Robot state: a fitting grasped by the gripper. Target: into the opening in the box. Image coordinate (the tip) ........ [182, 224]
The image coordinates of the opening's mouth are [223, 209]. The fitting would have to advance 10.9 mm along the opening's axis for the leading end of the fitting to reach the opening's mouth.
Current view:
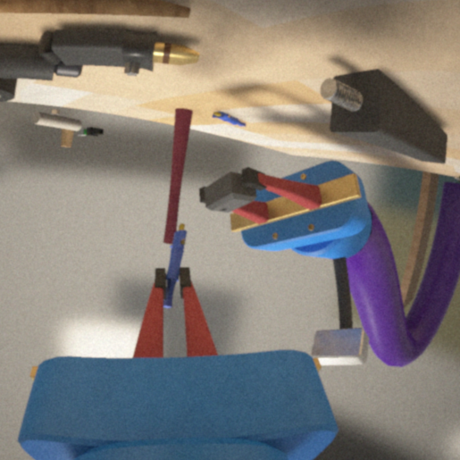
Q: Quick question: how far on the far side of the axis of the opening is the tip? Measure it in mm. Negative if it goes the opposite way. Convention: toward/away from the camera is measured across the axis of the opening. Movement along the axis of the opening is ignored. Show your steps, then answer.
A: Tip at [182, 224], opening at [223, 209]
Gap along the axis ≈ 10.9 mm
Pushed straight in, it lands at [181, 207]
Its miss has a component of 4.2 px toward the camera
Scale that way ≈ 0.47 px/mm
Offset = 4.2 / 0.47 = 8.9 mm
Answer: -8.9

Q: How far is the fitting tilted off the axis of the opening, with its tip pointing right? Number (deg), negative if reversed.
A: 11

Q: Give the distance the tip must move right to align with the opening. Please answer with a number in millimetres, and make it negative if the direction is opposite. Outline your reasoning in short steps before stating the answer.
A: Tip at [182, 224], opening at [223, 209]
Gap along the axis ≈ 10.9 mm
Pushed straight in, it lands at [181, 207]
Its miss has a component of 42.2 px left
Scale that way ≈ 1.58 px/mm
Offset = 42.2 / 1.58 = 26.7 mm
Answer: 26.7

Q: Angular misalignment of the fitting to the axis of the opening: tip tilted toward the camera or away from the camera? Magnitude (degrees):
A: Away, 9°

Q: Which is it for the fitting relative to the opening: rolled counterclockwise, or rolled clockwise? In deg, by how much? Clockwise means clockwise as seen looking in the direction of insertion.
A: Hard to tell from this view: somewhere between 21° clockwise and 37° counterclockwise. A closer look or another angle would help.

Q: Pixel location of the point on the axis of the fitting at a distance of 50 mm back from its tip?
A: [167, 305]

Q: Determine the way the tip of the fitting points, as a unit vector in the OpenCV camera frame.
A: [0.17, -0.92, 0.36]
